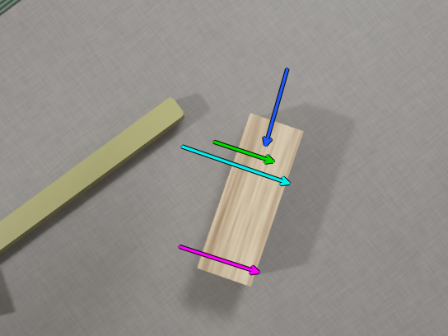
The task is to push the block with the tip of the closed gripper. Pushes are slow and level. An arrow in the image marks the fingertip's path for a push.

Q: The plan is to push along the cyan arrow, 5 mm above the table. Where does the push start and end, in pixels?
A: From [182, 146] to [288, 183]

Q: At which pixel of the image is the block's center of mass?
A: [249, 198]

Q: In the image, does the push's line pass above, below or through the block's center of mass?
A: Above it

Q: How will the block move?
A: It slides, and turns clockwise by about 45° (seen from above).
